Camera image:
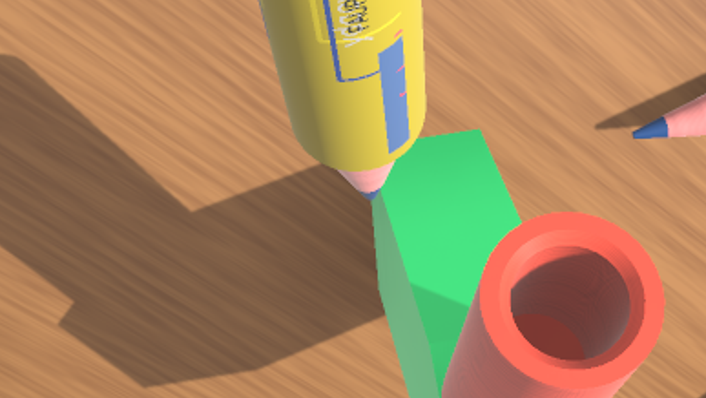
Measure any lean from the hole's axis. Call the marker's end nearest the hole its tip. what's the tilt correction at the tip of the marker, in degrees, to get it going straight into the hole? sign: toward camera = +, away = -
+1.8°

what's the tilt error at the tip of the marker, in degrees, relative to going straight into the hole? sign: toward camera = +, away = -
-1.8°

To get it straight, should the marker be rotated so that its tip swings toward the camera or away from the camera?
Toward the camera

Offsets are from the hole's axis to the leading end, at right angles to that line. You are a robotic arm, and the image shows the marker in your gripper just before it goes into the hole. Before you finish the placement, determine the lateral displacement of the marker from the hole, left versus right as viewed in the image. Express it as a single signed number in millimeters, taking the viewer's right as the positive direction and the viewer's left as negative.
-34 mm

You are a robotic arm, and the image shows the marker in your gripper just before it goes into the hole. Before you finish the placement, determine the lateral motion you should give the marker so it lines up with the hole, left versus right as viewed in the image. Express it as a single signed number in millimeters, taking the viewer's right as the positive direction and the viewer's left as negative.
+34 mm

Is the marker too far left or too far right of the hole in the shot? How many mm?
Left, 34 mm

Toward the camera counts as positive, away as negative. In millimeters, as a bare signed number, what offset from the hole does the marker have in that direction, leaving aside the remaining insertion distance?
-5

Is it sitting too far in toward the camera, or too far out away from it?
Too far out away from it

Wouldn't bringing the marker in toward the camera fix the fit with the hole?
Yes

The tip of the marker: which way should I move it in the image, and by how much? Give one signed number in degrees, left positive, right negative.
4.9°

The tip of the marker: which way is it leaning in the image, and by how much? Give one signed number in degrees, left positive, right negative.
-4.9°
